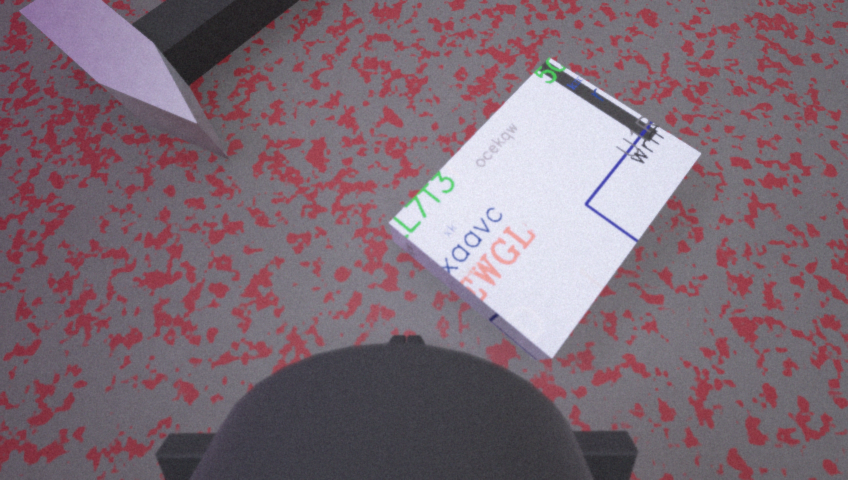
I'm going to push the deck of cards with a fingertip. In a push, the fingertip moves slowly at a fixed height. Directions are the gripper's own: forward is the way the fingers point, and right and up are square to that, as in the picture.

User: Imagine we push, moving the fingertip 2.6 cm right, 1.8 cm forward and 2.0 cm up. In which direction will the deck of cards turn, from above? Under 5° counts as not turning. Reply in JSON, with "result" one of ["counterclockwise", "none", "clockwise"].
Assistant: {"result": "none"}

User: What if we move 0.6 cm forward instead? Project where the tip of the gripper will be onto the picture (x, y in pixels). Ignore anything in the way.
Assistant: (407, 328)

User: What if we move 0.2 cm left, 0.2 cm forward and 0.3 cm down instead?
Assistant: (402, 342)

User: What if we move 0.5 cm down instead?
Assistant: (406, 349)

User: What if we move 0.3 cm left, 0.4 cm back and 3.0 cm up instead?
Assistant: (394, 264)
